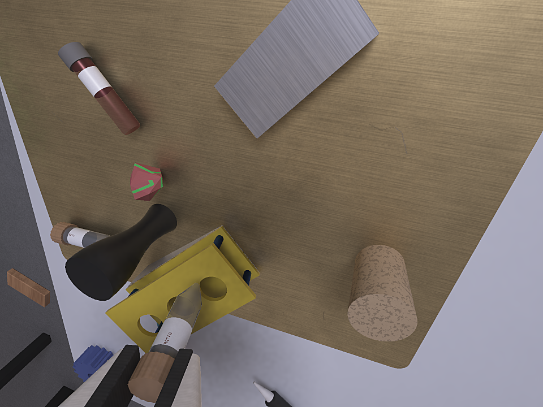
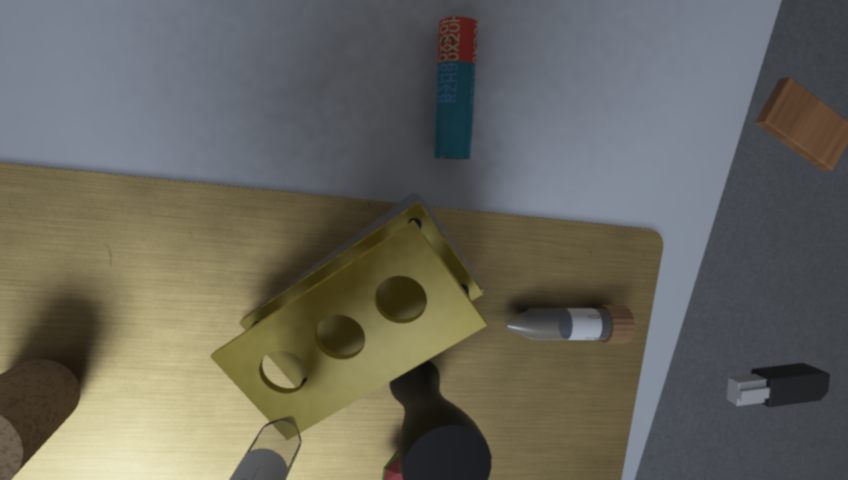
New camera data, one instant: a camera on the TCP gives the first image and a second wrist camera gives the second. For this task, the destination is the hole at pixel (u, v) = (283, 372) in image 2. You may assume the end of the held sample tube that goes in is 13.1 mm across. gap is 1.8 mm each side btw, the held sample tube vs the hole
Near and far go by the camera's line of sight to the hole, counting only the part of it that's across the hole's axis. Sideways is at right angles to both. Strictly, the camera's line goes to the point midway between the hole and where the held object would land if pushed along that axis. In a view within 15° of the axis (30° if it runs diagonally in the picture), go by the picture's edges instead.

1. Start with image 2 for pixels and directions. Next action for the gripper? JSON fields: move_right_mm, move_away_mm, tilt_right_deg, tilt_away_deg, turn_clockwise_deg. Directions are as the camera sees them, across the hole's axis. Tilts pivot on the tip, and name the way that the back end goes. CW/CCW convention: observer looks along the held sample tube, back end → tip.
{"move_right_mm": -9.3, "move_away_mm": -6.6, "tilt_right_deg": 2, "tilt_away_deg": 10, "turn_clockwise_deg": 0}
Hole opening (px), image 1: (212, 289)
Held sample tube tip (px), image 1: (196, 285)
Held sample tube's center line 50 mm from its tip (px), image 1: (153, 380)
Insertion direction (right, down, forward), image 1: [0.05, -0.32, 0.94]
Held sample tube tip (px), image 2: (290, 420)
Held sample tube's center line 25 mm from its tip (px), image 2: (265, 467)
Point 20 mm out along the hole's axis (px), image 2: (261, 410)
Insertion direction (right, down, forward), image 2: [0.05, -0.32, 0.94]
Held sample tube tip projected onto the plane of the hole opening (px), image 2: (300, 398)
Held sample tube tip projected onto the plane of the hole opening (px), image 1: (202, 273)
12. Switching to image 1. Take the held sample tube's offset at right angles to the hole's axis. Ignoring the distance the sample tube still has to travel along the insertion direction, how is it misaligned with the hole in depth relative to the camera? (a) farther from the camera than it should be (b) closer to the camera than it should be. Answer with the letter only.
b
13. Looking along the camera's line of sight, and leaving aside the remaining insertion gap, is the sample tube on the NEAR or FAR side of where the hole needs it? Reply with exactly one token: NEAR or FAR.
NEAR
